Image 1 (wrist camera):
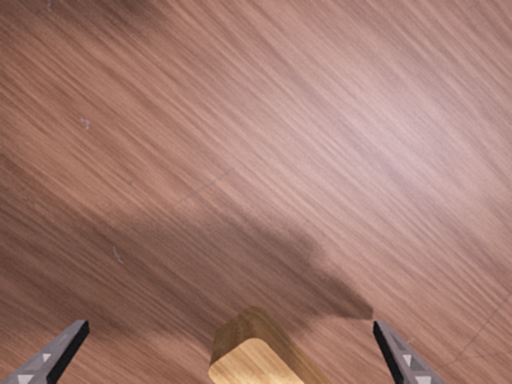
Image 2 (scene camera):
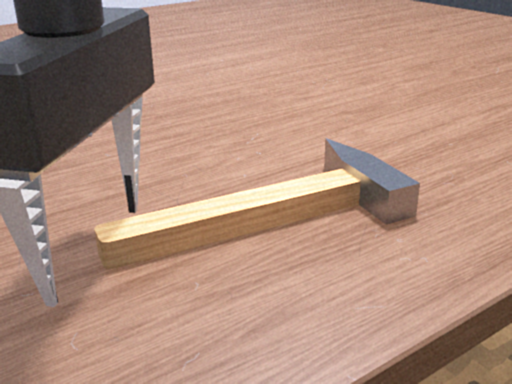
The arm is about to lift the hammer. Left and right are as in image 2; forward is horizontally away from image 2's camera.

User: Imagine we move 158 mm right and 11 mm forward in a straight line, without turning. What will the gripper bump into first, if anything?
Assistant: The hammer
